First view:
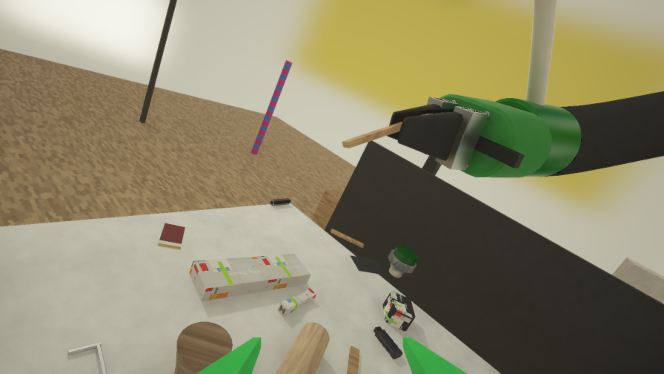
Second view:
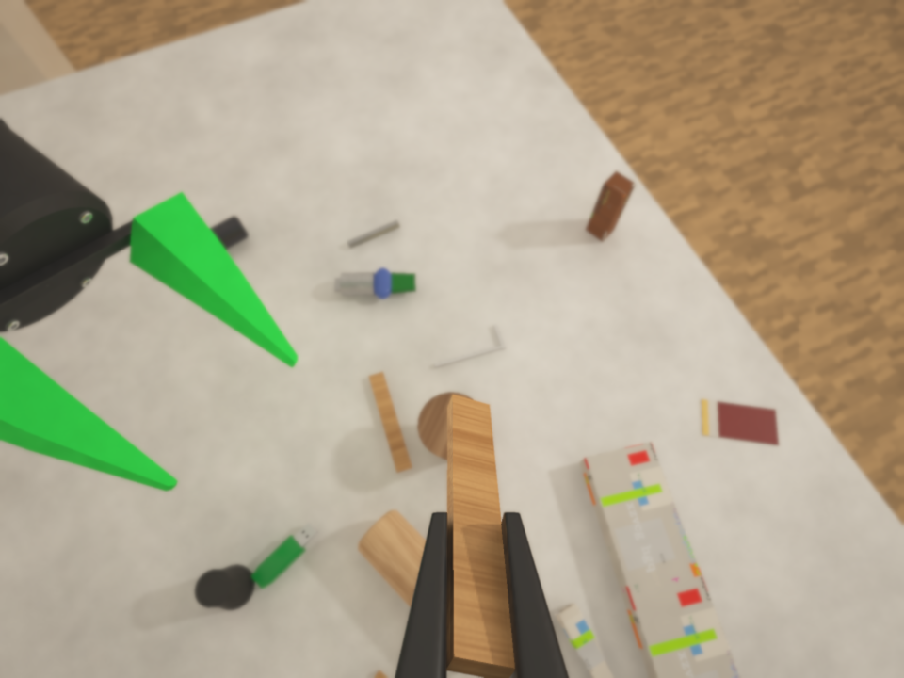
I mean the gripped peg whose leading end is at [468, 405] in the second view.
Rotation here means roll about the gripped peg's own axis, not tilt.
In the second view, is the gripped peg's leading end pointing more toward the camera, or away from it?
Away
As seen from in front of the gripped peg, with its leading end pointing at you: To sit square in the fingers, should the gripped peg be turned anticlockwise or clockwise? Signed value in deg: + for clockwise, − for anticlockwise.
18.9
